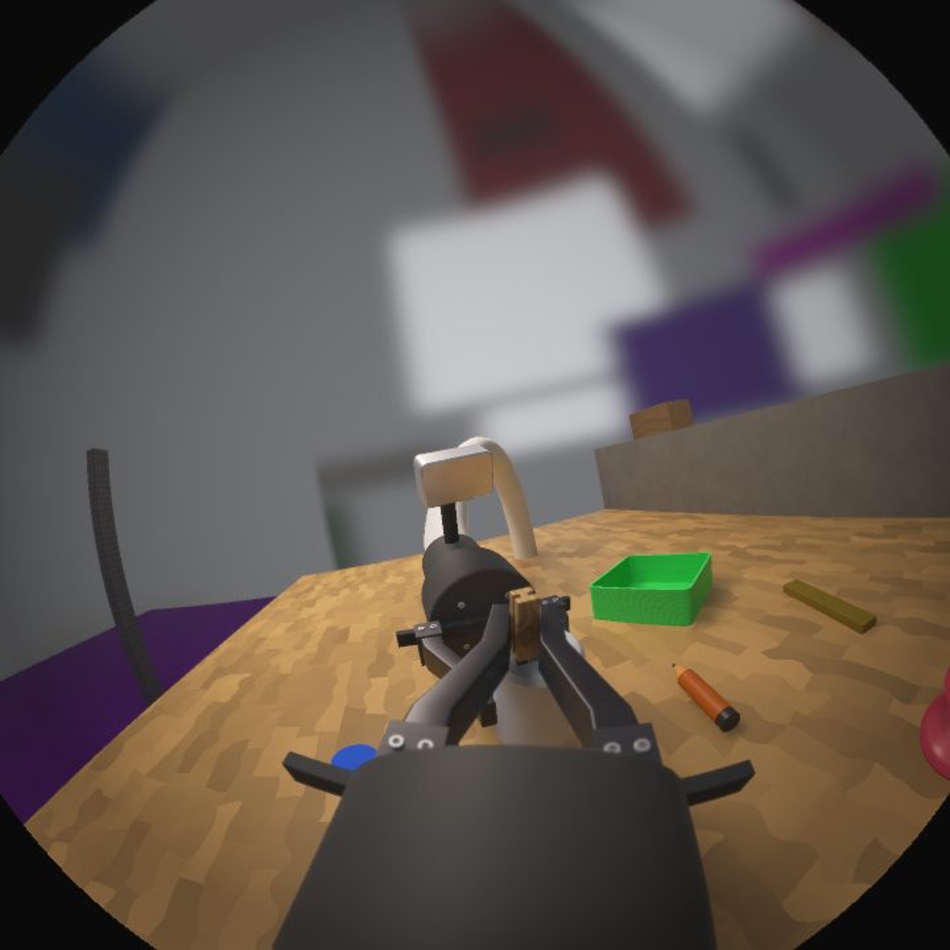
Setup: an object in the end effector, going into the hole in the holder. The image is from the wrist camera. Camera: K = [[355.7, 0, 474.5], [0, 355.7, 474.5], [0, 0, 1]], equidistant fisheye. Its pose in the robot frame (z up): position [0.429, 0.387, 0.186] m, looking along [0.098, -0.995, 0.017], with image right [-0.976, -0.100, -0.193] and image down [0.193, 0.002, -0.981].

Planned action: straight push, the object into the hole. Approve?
Not yet. Shift the object 1.4 mm away from the camera. Then push it straight in.
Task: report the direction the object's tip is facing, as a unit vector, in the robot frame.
[0.15, -0.24, -0.96]
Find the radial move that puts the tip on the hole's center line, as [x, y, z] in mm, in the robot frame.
[-0.5, -1.3, 0.3]
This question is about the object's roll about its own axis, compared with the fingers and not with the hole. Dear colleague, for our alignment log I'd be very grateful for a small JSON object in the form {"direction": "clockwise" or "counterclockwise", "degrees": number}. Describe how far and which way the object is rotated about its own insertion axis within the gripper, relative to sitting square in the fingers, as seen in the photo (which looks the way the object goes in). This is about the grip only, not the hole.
{"direction": "counterclockwise", "degrees": 23}
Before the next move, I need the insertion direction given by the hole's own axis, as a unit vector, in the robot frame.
[0.15, -0.24, -0.96]
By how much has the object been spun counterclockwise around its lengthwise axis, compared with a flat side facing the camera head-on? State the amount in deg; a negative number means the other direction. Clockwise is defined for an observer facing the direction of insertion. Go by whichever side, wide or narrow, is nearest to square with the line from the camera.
22
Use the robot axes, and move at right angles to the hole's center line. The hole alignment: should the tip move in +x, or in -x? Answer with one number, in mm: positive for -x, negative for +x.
0.5
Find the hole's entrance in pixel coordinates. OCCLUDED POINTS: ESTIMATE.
(524, 655)
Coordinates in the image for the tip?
(523, 652)
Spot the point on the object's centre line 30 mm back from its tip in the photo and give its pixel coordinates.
(524, 597)
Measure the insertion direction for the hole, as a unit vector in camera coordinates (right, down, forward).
[0.06, 0.97, 0.24]
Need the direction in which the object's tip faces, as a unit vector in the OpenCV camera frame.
[0.06, 0.97, 0.24]
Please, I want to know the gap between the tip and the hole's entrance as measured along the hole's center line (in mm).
2.8 mm
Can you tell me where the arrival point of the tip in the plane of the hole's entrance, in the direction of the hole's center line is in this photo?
(523, 657)
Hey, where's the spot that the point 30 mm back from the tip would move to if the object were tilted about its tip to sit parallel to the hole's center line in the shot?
(524, 597)
